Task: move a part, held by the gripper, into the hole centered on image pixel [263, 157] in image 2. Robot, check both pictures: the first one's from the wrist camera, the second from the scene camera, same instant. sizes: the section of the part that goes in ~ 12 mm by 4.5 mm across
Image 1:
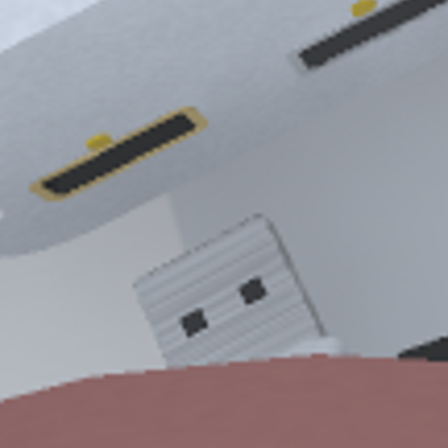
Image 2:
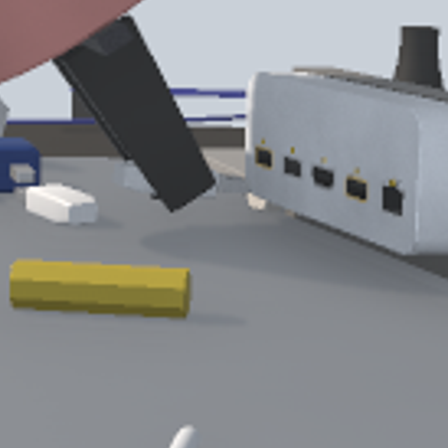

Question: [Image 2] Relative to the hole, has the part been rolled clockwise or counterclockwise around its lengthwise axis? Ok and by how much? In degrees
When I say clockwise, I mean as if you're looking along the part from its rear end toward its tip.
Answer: clockwise, 0.7°
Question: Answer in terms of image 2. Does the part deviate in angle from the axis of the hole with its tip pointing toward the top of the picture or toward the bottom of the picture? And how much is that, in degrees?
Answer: down, 5.7°
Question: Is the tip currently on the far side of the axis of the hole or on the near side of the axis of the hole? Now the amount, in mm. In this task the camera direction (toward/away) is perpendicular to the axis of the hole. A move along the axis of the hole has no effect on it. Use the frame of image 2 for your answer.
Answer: near side, 0.1 mm
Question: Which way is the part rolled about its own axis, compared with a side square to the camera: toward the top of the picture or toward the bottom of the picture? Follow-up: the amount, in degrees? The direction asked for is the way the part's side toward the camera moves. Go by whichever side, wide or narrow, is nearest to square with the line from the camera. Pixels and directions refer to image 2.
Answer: Hard to tell from this view: probably between 21.0° up and 21.0° down. I'd look again from closer, or from another side.
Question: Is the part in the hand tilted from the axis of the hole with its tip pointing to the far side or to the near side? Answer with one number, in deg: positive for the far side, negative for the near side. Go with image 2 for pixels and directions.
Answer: 3.0
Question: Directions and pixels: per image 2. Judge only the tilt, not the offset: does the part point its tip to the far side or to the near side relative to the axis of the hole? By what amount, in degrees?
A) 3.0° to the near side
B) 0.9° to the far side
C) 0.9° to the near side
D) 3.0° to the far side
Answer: D
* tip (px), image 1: (204, 253)
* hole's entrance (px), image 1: (119, 155)
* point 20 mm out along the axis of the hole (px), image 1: (218, 386)
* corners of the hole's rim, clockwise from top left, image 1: (37, 184), (181, 111), (199, 127), (60, 197)
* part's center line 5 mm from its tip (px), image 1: (228, 306)
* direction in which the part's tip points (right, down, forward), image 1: [-0.42, -0.78, 0.46]
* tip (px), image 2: (242, 184)
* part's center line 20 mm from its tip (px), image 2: (187, 180)
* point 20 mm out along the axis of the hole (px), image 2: (207, 159)
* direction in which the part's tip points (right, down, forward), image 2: [0.94, 0.06, 0.35]
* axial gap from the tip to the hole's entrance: 7.9 mm
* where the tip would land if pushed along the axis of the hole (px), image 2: (264, 183)
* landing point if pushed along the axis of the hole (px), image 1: (167, 170)
